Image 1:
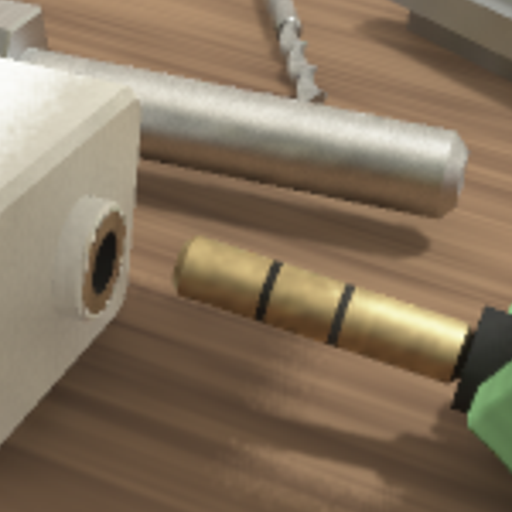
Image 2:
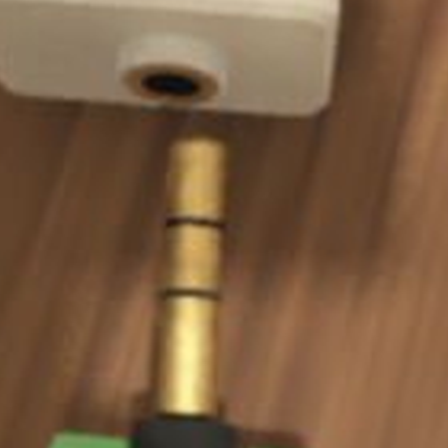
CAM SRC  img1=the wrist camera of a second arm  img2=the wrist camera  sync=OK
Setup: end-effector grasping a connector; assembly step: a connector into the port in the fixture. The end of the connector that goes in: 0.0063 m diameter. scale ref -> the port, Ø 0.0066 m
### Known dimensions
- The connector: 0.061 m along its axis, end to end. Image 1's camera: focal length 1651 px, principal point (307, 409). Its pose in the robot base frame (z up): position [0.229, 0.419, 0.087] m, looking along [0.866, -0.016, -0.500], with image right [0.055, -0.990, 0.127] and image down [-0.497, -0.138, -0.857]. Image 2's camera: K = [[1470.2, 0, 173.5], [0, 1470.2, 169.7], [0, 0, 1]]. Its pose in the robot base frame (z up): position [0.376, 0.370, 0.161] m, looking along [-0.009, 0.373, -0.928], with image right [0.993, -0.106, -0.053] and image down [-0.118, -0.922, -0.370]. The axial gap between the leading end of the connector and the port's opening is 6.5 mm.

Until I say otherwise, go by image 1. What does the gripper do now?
Swing the connector's rear end 5 degrees toward the top of the picture and 5 degrees to the near side, pivoting on its tip. Move the connector 2 mm toward the bottom of the picture and 3 mm to the near side. Then slide it straight in.
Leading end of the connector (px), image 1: (179, 262)
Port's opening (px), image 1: (104, 263)
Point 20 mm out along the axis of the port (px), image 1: (299, 309)
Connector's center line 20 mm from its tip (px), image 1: (370, 325)
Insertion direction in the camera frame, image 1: [-0.96, -0.24, 0.17]
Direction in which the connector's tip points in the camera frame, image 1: [-0.95, -0.31, 0.07]
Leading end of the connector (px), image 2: (198, 142)
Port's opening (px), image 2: (171, 84)
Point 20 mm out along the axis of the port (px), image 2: (150, 258)
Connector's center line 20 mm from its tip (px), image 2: (189, 326)
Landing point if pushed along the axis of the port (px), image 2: (204, 86)
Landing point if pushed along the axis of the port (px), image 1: (118, 247)
